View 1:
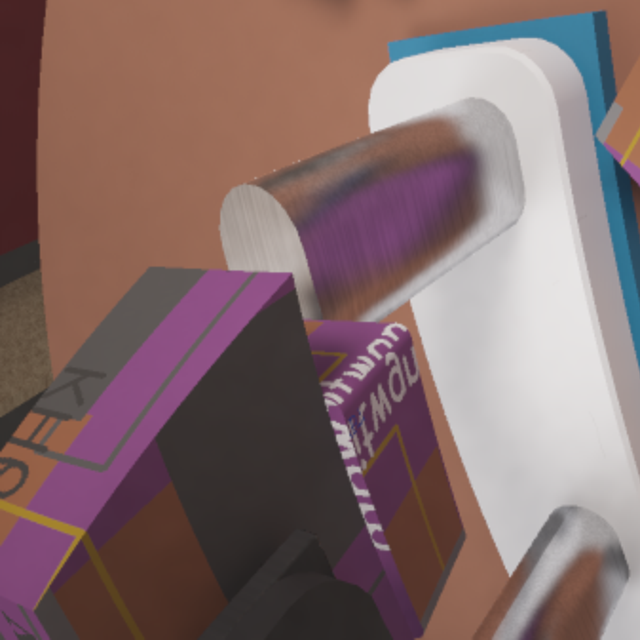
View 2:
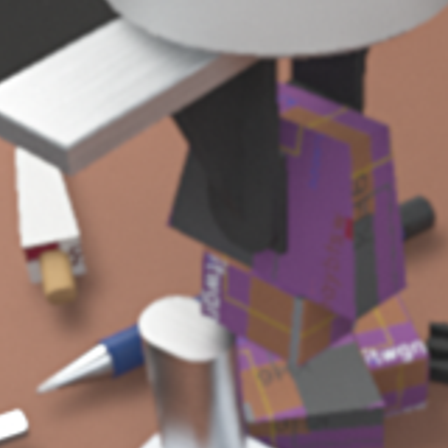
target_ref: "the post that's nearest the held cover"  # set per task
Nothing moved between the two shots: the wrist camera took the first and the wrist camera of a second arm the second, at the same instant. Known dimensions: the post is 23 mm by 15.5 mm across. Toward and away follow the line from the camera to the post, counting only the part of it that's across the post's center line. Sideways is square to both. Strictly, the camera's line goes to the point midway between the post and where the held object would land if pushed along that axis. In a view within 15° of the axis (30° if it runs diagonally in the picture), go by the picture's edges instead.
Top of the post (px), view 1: (270, 282)
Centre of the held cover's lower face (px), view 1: (359, 435)
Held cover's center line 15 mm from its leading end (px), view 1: (301, 511)
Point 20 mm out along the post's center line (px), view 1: (147, 355)
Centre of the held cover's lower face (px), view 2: (277, 321)
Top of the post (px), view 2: (188, 327)
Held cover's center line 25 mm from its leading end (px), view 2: (286, 220)
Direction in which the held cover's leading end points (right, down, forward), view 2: [-0.05, 0.87, 0.50]
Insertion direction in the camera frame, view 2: [0.07, 0.77, 0.64]
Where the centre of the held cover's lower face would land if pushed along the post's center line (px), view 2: (278, 330)
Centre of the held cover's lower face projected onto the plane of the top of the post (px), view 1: (372, 422)
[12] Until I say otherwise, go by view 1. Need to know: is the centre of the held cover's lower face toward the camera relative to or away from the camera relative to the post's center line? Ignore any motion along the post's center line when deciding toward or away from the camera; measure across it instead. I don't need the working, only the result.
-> Toward
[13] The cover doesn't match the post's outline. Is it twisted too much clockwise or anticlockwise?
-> clockwise
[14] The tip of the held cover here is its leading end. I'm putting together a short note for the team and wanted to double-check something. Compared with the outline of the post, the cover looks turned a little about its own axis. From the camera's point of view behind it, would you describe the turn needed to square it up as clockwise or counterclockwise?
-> Counterclockwise
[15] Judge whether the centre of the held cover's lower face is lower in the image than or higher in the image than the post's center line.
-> Lower
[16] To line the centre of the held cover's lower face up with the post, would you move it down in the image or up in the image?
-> Up
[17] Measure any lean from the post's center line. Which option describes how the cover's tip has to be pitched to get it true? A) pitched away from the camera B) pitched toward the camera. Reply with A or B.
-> B
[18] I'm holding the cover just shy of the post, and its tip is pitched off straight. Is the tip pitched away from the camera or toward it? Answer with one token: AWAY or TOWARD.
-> AWAY
